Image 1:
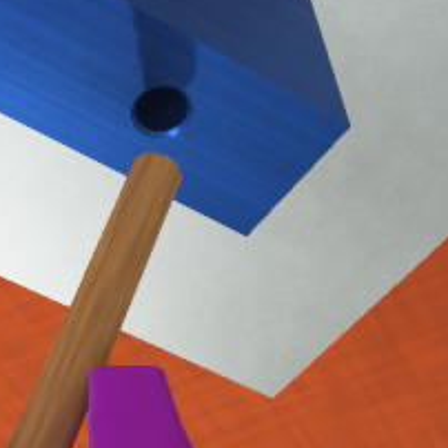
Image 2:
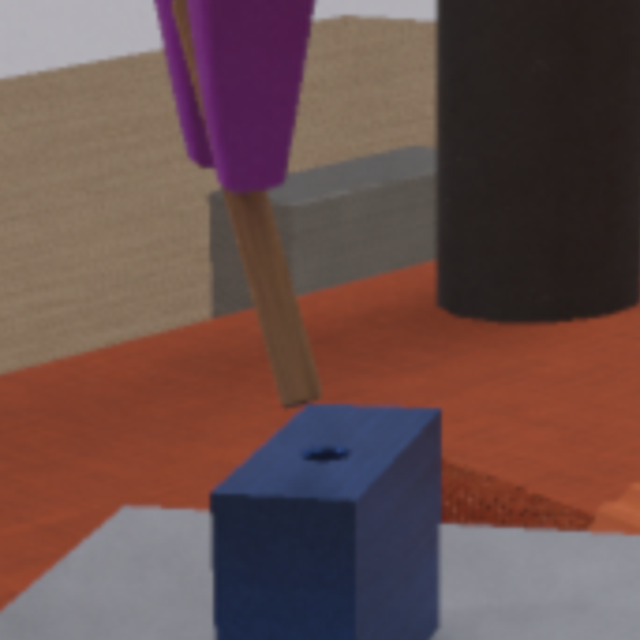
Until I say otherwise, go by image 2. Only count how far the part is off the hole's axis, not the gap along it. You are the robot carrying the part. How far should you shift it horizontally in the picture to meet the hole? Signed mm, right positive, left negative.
+2 mm
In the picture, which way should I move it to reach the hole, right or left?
right
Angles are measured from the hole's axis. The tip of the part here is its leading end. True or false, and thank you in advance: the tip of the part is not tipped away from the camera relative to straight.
True
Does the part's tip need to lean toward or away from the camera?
It needs to lean away from the camera.
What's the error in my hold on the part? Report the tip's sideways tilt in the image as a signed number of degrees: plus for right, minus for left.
14°
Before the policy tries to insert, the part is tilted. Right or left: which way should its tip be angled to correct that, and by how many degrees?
Left, 14 degrees
